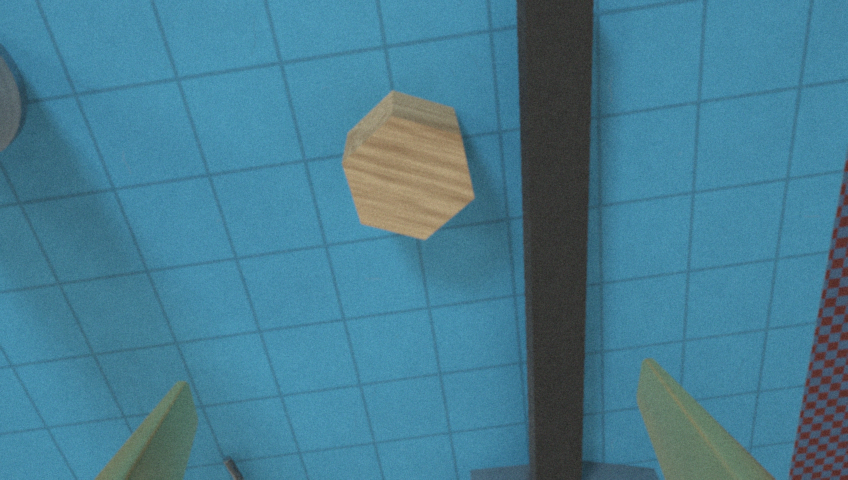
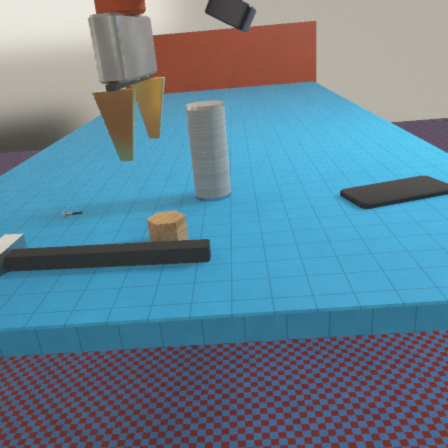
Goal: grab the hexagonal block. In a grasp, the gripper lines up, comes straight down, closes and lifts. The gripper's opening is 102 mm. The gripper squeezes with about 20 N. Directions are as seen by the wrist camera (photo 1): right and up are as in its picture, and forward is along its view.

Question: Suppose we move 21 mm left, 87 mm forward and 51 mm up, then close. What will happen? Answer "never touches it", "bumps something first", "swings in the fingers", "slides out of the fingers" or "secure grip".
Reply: secure grip

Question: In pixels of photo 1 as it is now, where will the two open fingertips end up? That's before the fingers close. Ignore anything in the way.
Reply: (219, 199) and (501, 186)
